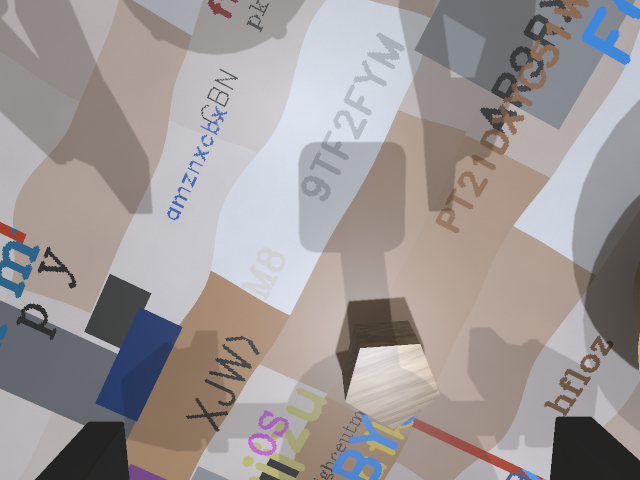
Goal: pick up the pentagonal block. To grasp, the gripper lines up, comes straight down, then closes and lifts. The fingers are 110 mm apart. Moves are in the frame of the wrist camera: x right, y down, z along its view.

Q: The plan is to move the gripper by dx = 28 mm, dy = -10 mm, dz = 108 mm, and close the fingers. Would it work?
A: Yes.

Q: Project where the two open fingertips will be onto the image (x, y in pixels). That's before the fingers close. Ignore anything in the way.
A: (275, 336) and (502, 334)
